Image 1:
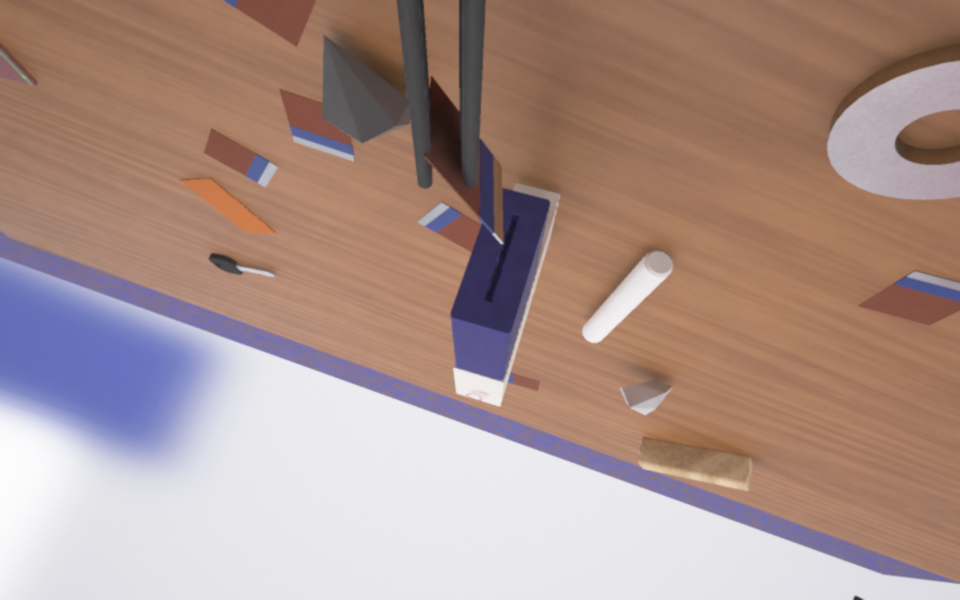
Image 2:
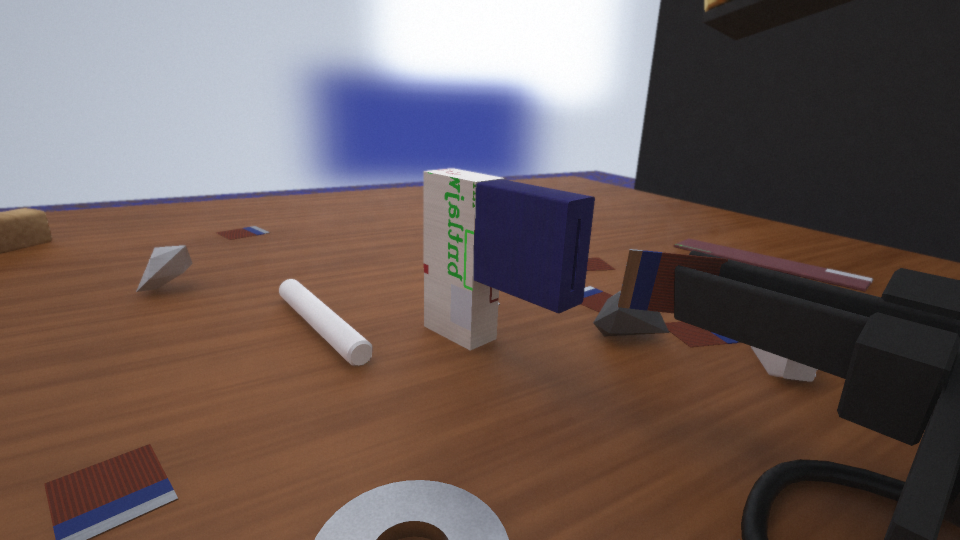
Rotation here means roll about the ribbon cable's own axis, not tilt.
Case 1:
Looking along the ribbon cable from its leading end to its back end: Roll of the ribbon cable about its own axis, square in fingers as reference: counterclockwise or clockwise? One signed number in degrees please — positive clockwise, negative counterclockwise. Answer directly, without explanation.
-4.1

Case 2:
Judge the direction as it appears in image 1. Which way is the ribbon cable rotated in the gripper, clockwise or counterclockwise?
clockwise

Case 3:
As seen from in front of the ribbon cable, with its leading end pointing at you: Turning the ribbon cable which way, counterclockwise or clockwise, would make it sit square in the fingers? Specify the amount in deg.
clockwise, 4.1°

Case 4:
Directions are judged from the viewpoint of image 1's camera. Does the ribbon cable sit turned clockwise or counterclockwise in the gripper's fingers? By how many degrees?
clockwise, 4.1°
